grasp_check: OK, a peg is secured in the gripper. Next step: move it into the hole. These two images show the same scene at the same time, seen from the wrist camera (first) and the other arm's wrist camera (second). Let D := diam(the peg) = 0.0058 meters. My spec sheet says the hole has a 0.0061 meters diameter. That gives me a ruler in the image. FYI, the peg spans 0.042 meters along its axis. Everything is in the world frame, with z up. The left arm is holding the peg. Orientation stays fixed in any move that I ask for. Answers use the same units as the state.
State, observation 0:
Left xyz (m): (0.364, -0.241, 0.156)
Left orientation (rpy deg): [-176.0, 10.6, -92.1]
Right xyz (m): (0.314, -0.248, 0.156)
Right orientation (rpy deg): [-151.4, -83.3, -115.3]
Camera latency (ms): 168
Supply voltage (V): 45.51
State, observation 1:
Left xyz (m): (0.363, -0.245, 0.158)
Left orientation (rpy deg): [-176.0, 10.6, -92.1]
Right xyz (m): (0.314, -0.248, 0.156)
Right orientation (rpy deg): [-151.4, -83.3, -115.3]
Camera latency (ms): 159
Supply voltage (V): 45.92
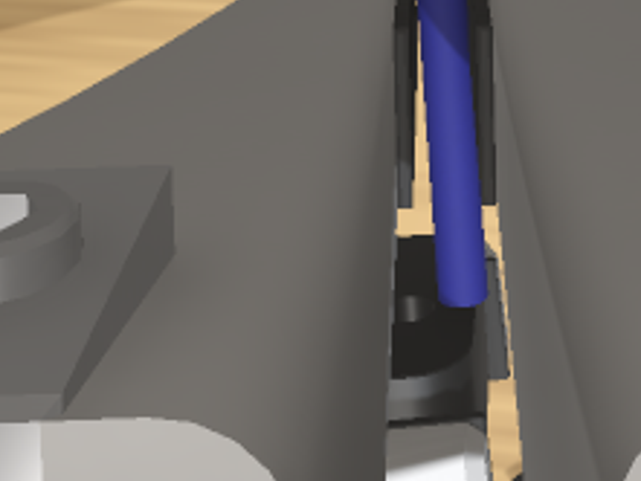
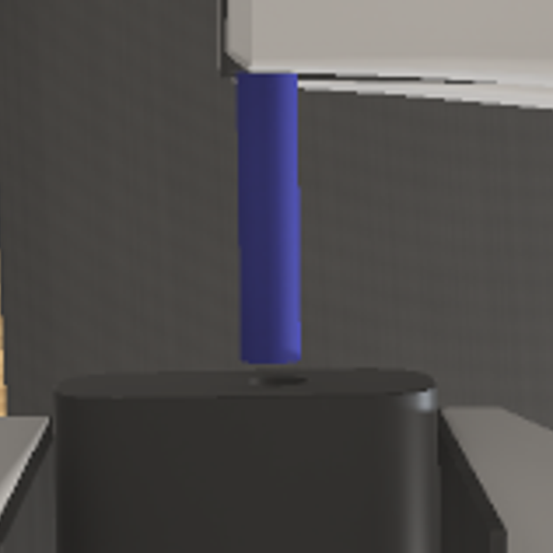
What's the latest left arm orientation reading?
[-176.0, 10.6, -92.1]

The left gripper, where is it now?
(0.363, -0.245, 0.158)
